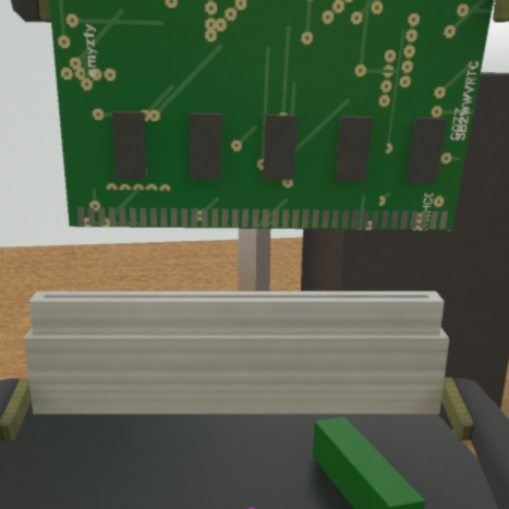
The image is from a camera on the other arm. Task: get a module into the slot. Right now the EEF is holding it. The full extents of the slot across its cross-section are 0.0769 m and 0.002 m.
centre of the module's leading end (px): x=263, y=227
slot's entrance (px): x=236, y=296
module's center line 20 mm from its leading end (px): x=268, y=123
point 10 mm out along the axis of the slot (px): x=236, y=246
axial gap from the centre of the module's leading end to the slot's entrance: 12.4 mm
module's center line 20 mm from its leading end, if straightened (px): x=264, y=121
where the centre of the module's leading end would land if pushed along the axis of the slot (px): x=262, y=287
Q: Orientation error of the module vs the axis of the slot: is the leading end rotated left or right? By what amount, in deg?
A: 2° left
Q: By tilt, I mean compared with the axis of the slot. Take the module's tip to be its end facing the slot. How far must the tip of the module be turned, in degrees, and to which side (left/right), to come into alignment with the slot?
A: 2 degrees, right
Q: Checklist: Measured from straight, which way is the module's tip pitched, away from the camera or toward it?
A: The tip is pitched 6° away from the camera.
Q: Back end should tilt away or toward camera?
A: away
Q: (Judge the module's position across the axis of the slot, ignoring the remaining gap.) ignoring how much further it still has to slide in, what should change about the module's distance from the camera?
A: make it closer
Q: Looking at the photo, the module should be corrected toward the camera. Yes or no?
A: Yes
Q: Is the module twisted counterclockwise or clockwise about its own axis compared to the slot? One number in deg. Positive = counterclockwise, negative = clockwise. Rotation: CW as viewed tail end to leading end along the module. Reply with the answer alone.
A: +4
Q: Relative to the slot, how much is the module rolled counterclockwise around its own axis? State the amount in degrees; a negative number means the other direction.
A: +4
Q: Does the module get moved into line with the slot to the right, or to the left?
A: left
